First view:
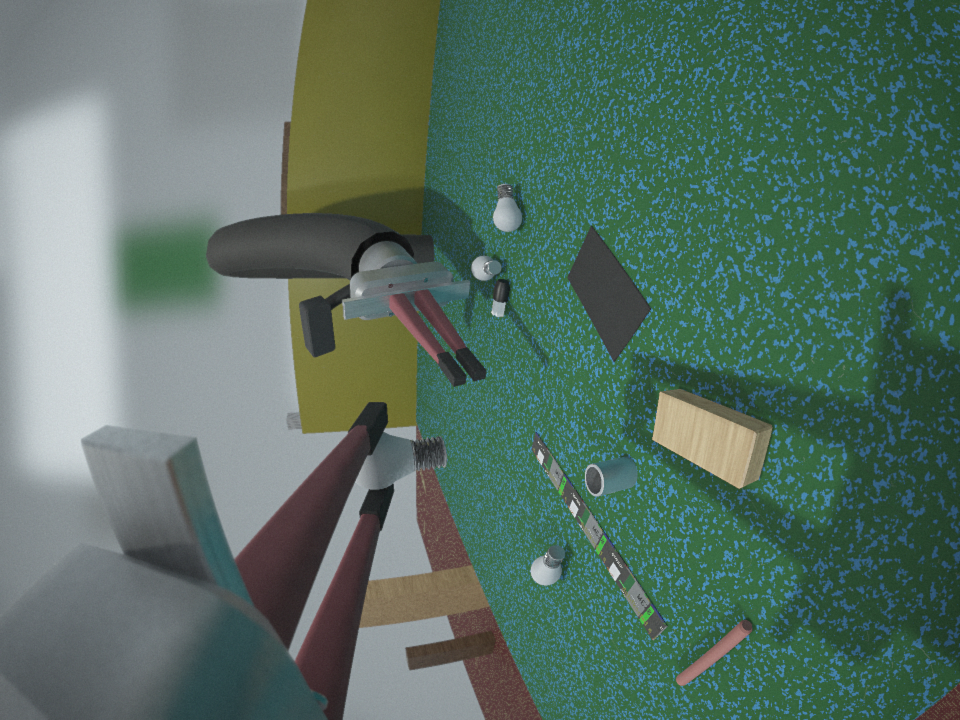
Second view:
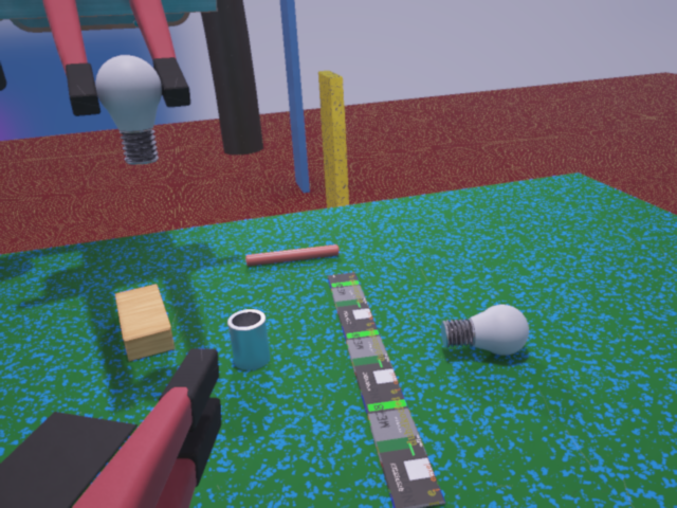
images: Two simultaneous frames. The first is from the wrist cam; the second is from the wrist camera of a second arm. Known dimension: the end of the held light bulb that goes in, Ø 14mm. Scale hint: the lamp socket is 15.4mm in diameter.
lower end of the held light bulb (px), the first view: x=443, y=451
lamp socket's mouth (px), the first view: x=593, y=480
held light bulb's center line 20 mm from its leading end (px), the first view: x=397, y=457
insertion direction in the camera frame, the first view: [0.95, -0.05, 0.31]
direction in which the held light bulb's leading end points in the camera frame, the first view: [0.95, -0.07, 0.30]
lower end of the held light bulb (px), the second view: x=142, y=160
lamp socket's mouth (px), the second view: x=246, y=319
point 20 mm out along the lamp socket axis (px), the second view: x=241, y=283
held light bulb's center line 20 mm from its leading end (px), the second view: x=133, y=112
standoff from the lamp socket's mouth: 85.1 mm
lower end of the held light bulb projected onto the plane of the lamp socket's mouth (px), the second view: x=177, y=331
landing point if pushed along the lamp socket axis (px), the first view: x=607, y=428
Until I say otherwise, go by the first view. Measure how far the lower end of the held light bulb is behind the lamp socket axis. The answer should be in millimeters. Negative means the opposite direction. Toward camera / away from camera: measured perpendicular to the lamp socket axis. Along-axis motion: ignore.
-21.8
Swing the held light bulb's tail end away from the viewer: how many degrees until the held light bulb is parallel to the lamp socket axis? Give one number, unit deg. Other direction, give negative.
-0.8
